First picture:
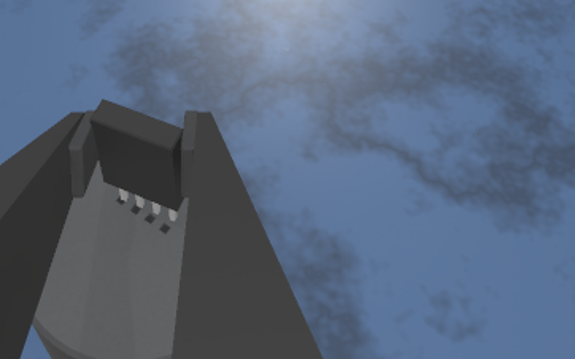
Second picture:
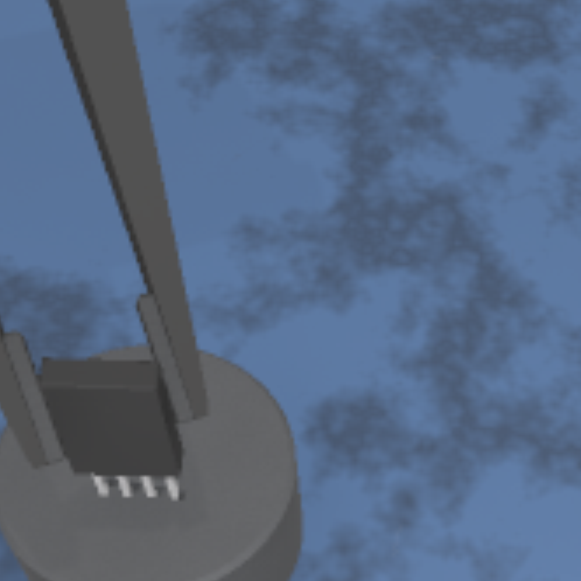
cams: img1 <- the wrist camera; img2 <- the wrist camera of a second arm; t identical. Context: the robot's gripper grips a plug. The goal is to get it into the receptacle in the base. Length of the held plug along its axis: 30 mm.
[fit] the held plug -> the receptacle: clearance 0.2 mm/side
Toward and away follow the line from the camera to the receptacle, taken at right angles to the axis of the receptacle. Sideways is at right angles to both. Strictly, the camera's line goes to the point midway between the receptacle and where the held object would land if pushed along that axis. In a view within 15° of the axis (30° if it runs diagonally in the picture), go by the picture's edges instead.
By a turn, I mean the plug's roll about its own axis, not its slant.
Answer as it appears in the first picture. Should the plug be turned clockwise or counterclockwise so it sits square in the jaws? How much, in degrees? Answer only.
Counterclockwise, 23°
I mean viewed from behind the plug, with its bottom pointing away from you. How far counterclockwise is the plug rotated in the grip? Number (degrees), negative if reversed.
-23
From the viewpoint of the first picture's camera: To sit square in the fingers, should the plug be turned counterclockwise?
Yes
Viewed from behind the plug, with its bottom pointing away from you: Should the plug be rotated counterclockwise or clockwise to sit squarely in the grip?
Counterclockwise
